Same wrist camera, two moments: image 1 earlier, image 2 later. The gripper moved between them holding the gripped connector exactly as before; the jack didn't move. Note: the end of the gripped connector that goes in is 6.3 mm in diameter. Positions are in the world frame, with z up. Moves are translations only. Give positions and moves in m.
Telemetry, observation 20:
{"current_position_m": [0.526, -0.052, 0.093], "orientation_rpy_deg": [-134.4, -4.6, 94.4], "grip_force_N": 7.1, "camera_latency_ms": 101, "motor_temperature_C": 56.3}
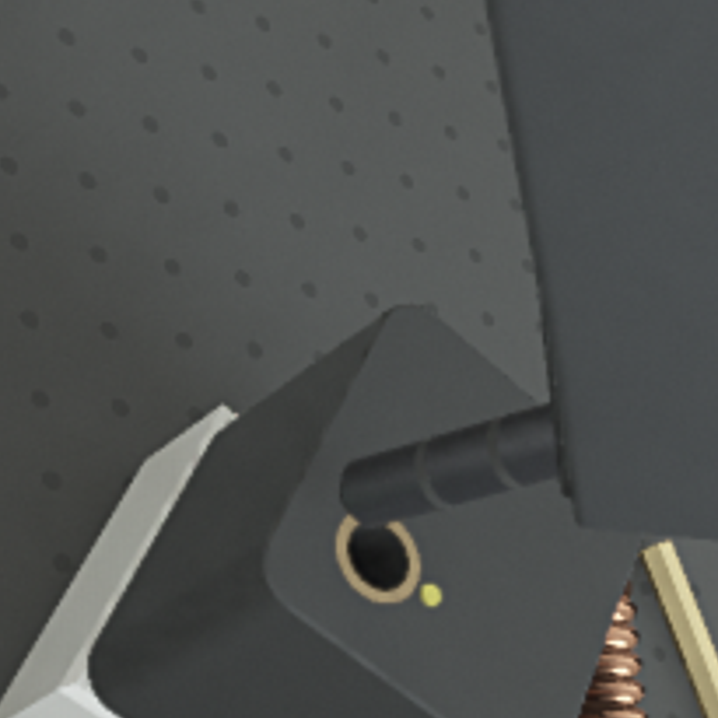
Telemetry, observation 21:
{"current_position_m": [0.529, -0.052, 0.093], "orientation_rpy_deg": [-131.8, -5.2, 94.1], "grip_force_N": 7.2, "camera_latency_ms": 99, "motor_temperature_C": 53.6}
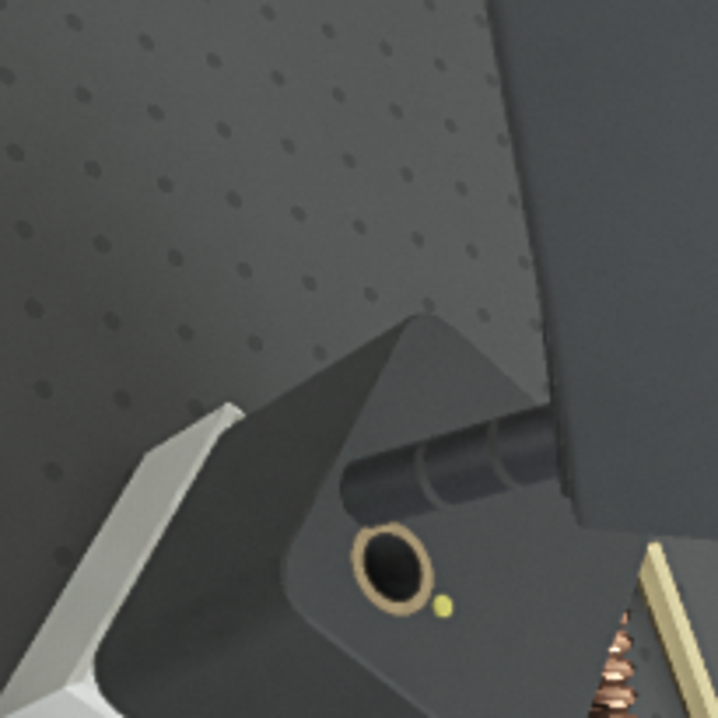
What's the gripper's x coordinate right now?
0.529

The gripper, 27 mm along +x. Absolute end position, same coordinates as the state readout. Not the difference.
[0.556, -0.052, 0.093]

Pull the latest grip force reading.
7.2 N

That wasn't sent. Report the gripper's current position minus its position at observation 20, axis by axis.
[0.003, 0.000, 0.000]
